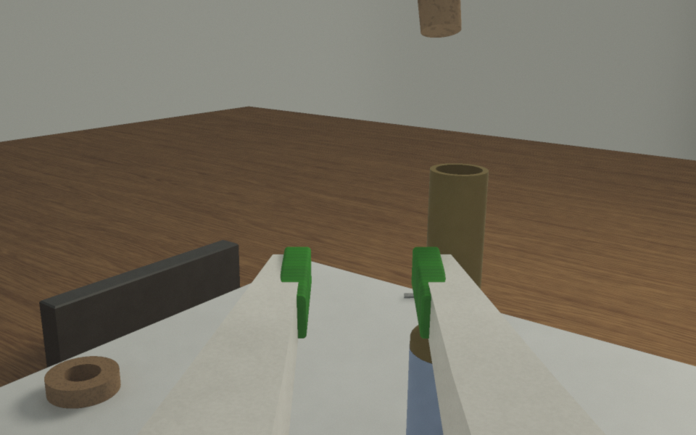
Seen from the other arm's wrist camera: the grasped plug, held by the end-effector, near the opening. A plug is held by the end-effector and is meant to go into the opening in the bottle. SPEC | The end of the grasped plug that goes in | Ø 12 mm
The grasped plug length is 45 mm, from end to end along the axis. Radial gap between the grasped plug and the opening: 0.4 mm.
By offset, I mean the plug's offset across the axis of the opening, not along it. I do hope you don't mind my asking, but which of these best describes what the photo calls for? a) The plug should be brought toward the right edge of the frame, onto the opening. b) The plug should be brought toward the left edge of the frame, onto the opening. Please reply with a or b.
a
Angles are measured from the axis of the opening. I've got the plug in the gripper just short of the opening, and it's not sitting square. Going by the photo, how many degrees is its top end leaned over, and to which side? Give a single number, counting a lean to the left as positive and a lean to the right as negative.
7°
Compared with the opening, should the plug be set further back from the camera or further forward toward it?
Further forward
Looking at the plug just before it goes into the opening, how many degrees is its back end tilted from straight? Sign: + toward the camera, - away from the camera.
-21°
